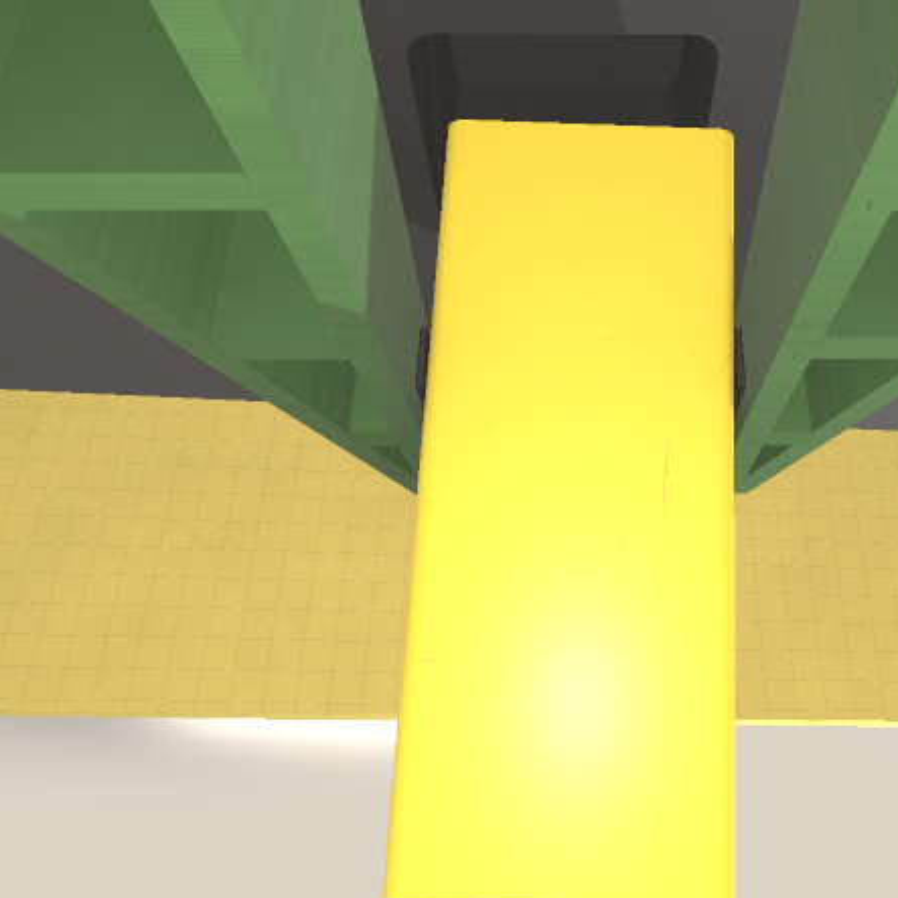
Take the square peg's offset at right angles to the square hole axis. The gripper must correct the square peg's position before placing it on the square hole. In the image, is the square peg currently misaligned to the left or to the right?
To the right
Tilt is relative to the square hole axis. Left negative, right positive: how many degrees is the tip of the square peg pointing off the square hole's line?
2.4°
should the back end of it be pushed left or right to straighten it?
right
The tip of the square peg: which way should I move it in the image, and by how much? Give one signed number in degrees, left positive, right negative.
2.4°
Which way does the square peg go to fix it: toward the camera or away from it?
Toward the camera, 3.3 mm.
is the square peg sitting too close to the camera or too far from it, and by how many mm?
too far from the camera, 3.3 mm
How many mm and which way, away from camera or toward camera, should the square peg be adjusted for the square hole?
3.3 mm toward the camera.
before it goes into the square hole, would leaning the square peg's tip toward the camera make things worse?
yes
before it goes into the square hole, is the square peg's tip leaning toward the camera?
yes
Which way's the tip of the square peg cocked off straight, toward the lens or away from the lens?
Toward
